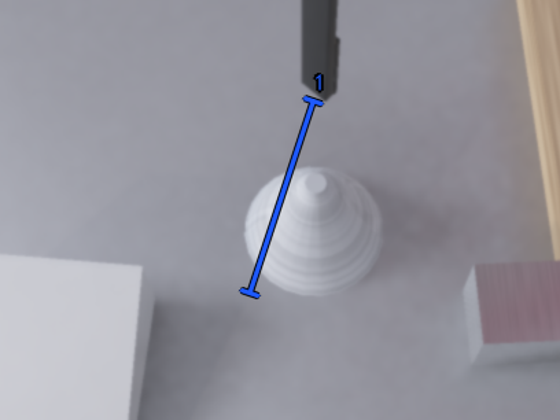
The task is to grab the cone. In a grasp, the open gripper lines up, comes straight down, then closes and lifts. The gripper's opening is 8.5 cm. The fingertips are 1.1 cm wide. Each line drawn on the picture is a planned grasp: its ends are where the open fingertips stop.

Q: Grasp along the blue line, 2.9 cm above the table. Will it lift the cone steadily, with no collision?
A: No.
